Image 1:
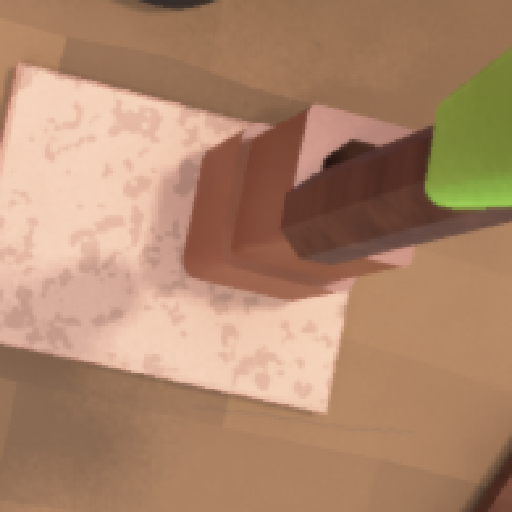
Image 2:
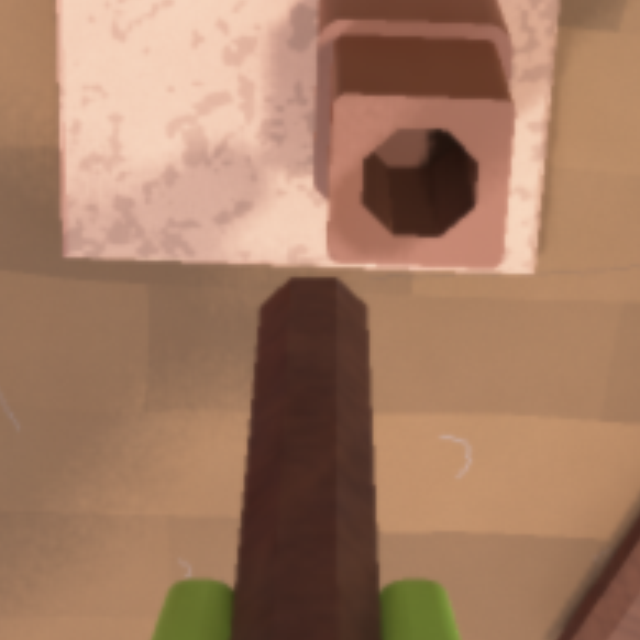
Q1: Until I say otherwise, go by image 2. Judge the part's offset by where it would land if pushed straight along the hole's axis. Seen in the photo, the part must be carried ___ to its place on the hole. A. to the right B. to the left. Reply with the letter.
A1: A
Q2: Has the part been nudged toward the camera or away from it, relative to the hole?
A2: Away from it
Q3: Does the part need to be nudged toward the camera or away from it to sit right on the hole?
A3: Toward it
